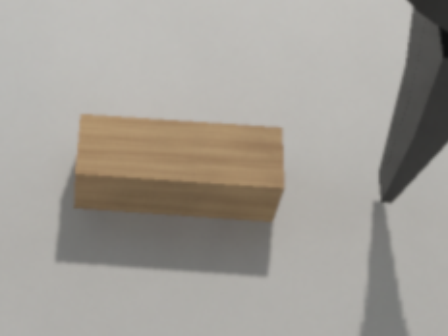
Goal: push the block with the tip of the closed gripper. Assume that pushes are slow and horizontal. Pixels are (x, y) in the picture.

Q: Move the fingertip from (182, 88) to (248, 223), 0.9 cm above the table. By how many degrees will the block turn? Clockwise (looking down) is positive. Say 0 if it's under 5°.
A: 47
